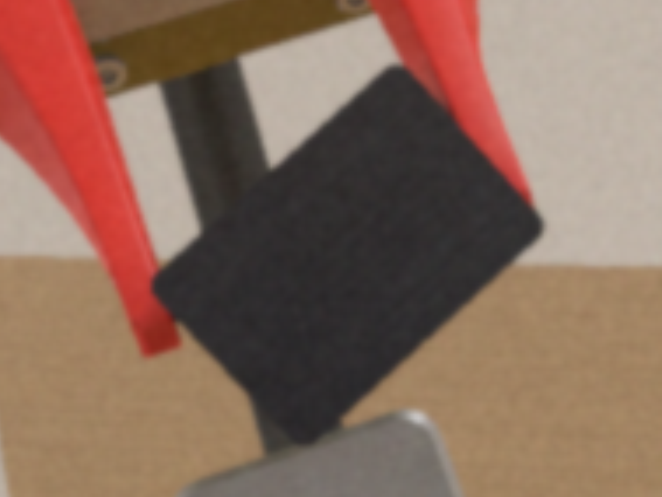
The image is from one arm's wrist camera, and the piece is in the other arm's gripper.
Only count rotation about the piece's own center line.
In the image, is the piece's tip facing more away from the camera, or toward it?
toward
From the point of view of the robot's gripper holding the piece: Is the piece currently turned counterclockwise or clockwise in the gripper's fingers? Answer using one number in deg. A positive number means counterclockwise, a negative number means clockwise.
-23
